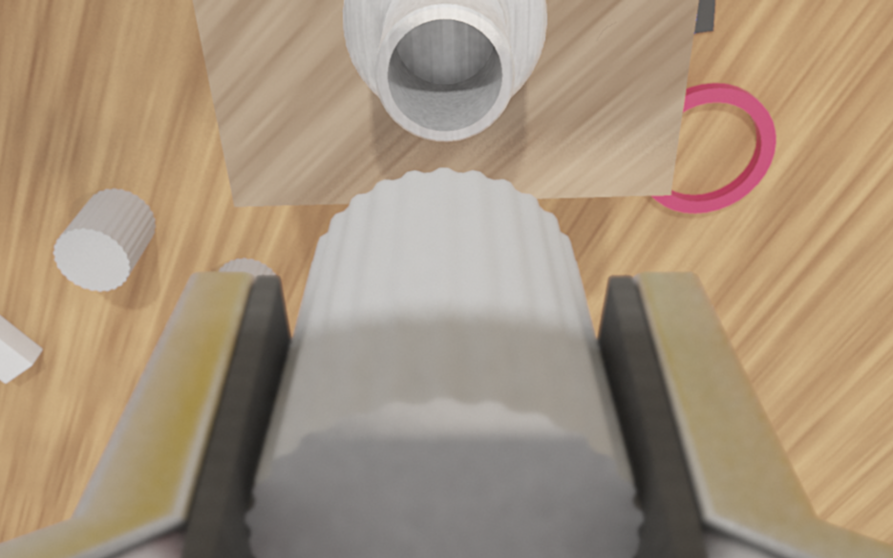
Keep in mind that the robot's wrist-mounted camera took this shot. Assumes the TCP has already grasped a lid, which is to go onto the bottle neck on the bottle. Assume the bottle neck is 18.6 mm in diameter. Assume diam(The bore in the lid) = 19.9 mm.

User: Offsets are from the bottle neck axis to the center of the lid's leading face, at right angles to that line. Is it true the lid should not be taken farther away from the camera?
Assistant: Yes
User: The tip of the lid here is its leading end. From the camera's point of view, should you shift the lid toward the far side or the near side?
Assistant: The near side
